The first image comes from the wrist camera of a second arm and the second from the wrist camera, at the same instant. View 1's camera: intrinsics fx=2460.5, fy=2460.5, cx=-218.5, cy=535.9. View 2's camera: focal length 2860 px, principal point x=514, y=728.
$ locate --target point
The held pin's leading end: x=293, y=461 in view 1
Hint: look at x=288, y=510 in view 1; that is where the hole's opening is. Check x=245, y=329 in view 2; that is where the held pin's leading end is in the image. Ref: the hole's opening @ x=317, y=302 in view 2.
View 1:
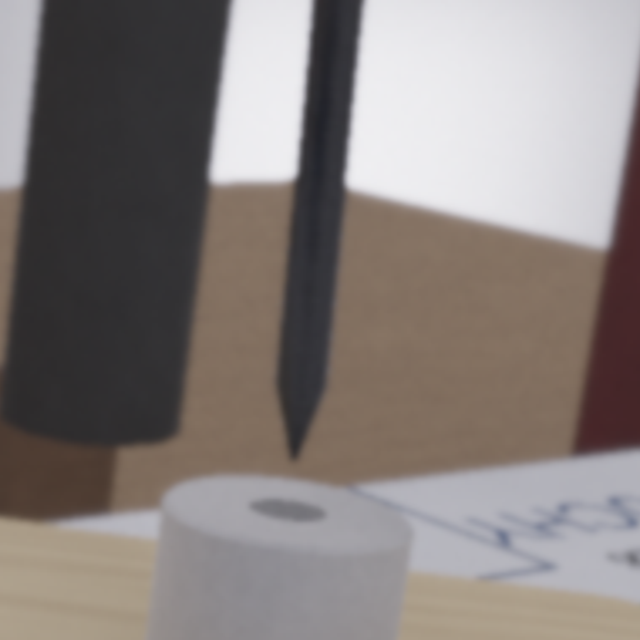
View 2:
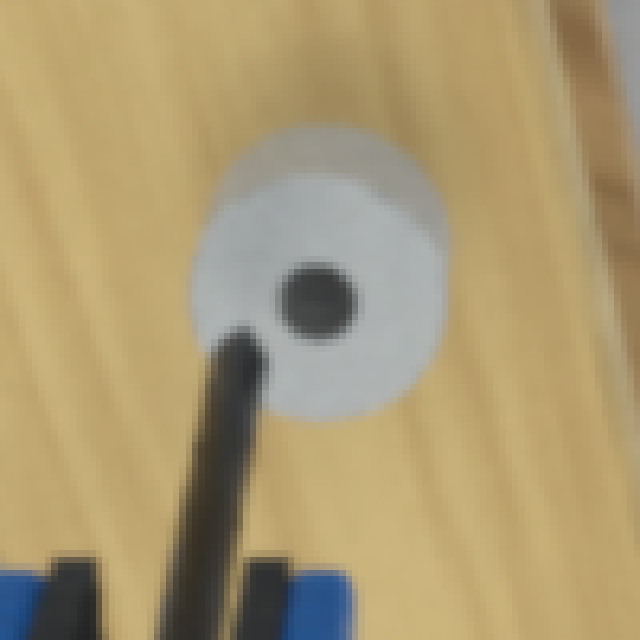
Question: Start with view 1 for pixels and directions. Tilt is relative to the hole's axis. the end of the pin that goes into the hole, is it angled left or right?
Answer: right

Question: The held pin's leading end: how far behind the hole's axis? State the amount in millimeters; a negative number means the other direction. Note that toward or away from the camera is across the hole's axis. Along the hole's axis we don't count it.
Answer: 5.0

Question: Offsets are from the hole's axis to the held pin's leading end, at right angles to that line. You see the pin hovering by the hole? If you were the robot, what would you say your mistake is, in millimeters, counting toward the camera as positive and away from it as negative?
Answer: -5.0 mm
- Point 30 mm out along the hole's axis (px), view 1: x=345, y=95
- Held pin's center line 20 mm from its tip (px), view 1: x=319, y=193
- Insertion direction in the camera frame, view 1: [-0.07, 0.95, 0.30]
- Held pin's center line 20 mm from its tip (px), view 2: x=223, y=450
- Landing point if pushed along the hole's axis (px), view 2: x=248, y=316
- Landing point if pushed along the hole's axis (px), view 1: x=289, y=492
